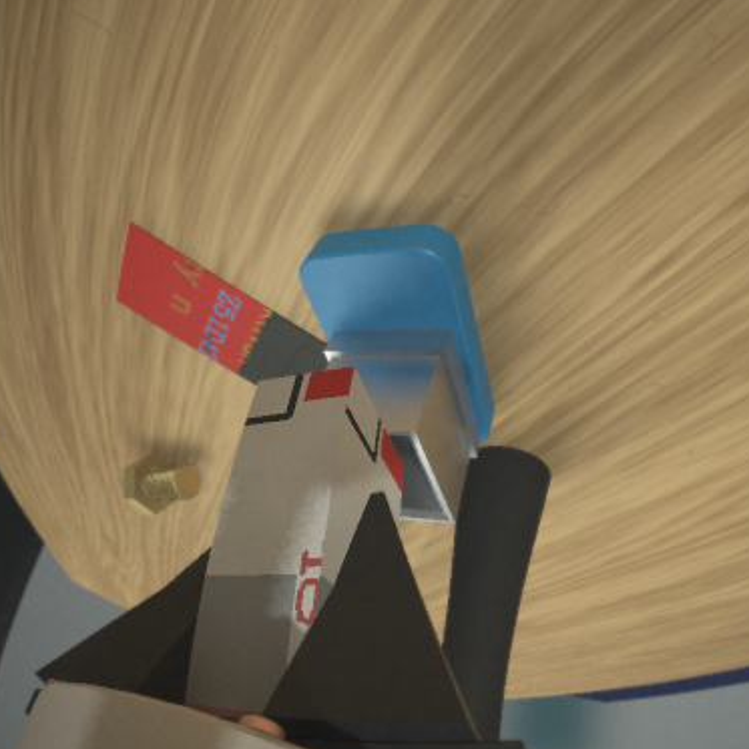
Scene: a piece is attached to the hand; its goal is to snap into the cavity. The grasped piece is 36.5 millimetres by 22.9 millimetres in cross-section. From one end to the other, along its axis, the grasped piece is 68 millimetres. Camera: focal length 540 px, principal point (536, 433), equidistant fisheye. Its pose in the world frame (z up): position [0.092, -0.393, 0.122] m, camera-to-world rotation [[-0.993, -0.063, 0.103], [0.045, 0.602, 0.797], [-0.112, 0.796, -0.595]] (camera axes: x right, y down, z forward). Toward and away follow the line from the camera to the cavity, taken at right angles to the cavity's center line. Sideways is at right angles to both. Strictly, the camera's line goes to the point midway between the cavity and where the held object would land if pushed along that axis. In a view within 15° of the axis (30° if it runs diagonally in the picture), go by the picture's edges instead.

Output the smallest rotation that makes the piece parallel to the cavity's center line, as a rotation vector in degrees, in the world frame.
[0, 10, 0]
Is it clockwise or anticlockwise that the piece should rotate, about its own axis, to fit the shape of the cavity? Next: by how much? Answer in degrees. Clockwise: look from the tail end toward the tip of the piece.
0°
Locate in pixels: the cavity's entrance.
(382, 480)
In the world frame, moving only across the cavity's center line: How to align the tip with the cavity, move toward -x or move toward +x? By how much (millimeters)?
0.4 mm +x
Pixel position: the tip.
(335, 427)
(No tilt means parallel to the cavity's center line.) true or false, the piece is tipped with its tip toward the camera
false
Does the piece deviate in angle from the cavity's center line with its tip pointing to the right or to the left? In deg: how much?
9° left
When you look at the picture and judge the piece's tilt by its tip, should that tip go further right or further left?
The tip should go further right.
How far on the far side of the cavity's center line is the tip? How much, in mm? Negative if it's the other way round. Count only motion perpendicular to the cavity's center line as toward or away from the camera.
-30.8
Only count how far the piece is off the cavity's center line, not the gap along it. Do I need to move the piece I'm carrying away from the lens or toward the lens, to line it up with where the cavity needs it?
I need to move it away from the lens.
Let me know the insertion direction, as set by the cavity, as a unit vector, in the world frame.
[0.00, 0.00, -1.00]
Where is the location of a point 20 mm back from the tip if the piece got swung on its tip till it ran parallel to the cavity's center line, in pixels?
(307, 501)
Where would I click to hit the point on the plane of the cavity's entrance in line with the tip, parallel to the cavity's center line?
(345, 402)
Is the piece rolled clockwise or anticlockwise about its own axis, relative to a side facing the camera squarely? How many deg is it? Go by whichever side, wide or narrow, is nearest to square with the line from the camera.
29° anticlockwise
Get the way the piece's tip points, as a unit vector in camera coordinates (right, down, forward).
[-0.07, -0.80, 0.60]
